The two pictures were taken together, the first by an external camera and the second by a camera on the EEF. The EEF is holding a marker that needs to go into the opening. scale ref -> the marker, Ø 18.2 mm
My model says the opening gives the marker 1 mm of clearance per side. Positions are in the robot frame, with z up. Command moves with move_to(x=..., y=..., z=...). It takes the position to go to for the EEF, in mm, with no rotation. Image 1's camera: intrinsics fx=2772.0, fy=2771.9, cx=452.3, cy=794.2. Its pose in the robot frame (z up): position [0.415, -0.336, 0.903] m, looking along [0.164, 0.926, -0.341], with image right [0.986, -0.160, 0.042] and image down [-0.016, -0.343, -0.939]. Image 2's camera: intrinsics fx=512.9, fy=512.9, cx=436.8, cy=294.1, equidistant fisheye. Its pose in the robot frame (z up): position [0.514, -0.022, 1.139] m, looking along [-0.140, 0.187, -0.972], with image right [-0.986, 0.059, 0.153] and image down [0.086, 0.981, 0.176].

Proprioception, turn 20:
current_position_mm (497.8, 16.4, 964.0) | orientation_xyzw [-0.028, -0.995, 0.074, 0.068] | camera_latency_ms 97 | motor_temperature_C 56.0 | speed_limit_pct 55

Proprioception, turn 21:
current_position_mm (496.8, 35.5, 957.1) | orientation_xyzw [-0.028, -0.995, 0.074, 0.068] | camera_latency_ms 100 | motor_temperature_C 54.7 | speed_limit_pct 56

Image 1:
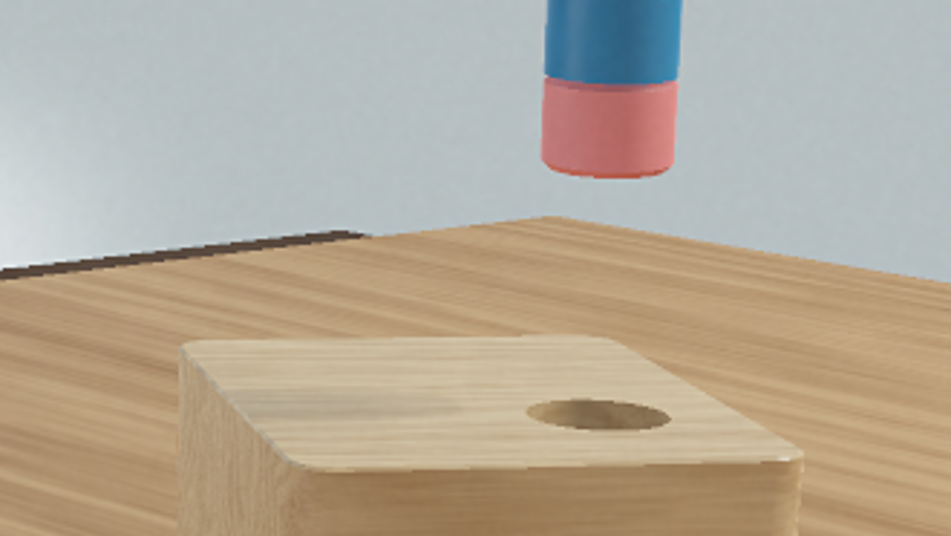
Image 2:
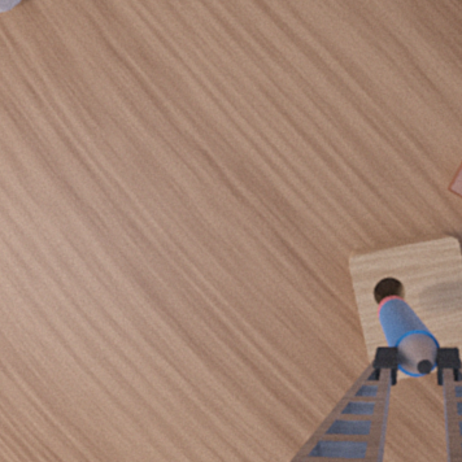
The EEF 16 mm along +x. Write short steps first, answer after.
Now at (496.8, 35.5, 957.1)
Move by (16.0, 0.0, 0.0)
x: 496.8 + 16.0 = 512.8
y: 35.5 + 0.0 = 35.5
z: 957.1 + 0.0 = 957.1
Answer: move_to(x=512.8, y=35.5, z=957.1)
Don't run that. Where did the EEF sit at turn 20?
(497.8, 16.4, 964.0)
